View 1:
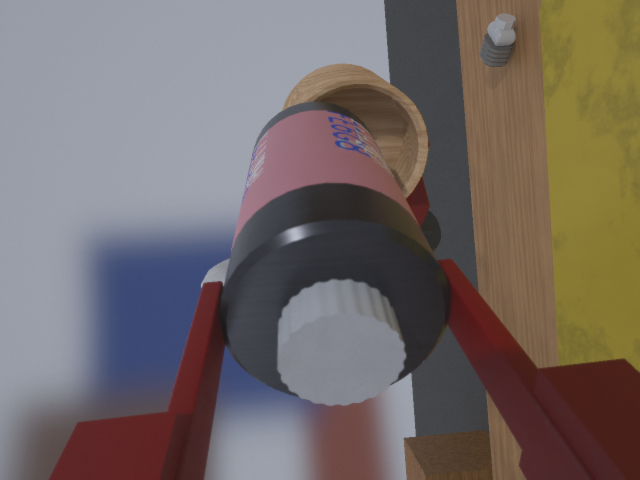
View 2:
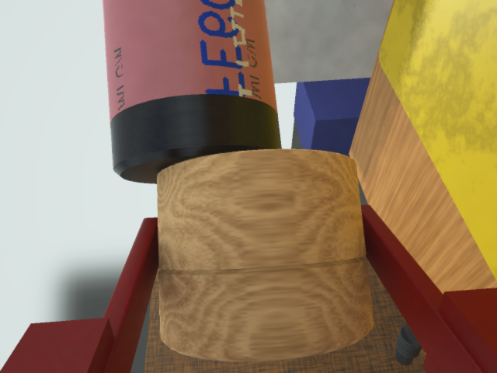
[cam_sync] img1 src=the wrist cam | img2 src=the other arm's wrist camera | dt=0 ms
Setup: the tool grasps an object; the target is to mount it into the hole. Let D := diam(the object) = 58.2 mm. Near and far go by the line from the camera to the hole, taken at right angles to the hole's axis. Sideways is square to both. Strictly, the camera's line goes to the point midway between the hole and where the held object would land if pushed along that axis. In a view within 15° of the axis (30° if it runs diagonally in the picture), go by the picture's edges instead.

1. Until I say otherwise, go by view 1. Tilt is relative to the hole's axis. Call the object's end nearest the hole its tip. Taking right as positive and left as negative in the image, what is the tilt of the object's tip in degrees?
3°
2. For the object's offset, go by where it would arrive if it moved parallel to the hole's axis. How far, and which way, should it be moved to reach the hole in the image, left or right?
18.9 mm right
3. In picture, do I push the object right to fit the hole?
Yes
